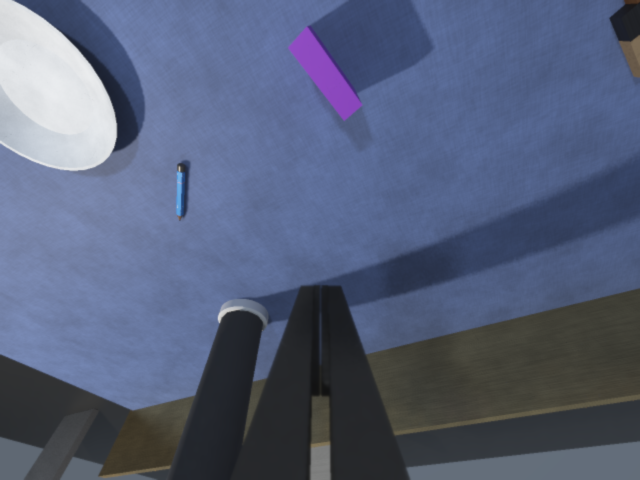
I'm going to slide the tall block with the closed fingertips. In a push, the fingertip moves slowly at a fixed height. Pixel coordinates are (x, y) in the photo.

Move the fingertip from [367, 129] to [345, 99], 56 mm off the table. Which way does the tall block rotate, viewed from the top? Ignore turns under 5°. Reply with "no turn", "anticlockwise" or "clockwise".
no turn
